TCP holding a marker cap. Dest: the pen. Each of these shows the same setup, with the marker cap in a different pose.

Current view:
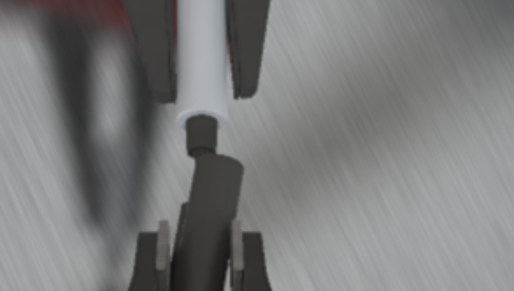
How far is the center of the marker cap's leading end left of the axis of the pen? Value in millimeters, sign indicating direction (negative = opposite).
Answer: -5

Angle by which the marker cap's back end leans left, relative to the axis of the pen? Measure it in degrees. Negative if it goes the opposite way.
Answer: 10
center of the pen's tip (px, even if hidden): (201, 174)

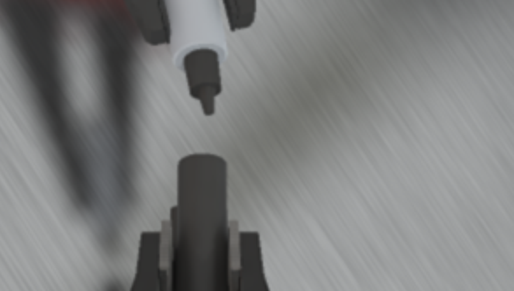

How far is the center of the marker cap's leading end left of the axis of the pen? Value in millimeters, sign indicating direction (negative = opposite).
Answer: 4

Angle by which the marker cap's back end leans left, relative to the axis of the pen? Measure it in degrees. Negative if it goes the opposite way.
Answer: 8
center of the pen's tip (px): (209, 112)

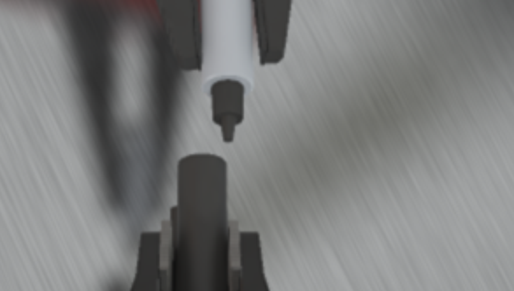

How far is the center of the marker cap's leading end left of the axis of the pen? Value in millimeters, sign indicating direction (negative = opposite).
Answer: 7

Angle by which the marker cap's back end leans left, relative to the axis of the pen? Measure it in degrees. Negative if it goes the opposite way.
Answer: 0
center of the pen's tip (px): (228, 140)

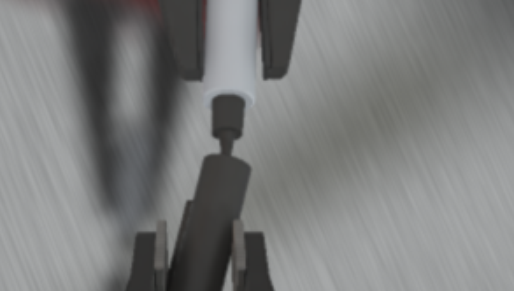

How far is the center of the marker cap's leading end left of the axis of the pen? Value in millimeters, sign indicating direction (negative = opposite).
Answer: 0

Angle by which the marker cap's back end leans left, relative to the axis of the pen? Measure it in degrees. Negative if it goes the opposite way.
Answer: 11
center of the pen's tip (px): (226, 156)

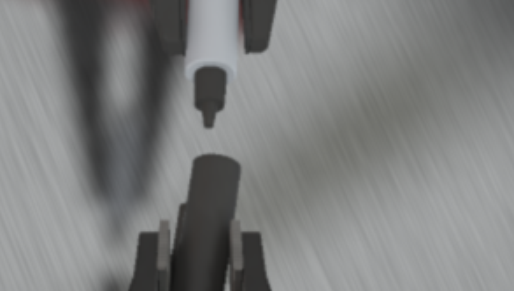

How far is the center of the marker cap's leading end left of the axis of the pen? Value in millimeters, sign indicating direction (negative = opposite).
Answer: -3

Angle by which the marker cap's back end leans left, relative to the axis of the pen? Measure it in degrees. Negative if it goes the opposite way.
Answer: 6
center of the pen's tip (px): (208, 126)

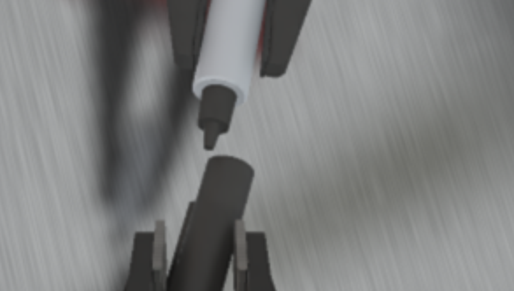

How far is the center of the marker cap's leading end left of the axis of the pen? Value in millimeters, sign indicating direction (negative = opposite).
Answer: -7

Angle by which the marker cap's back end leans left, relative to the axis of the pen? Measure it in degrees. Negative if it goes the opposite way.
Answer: 5
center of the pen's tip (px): (208, 148)

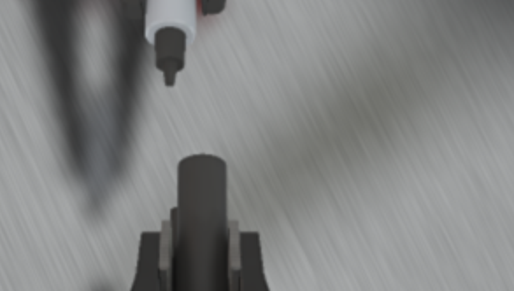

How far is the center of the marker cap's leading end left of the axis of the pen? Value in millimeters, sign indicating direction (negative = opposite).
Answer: -9

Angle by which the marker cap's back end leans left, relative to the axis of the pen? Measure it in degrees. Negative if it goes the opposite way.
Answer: 0
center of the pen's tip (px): (169, 84)

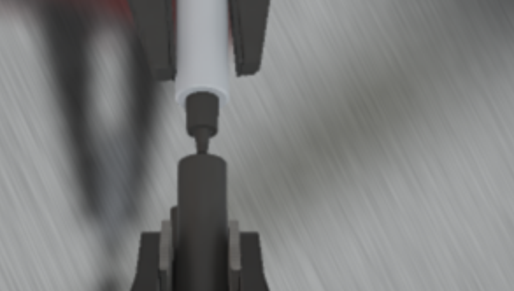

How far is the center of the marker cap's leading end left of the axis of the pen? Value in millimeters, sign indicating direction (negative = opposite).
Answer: 0

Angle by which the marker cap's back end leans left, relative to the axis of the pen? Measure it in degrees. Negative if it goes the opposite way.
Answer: 0
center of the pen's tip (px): (202, 153)
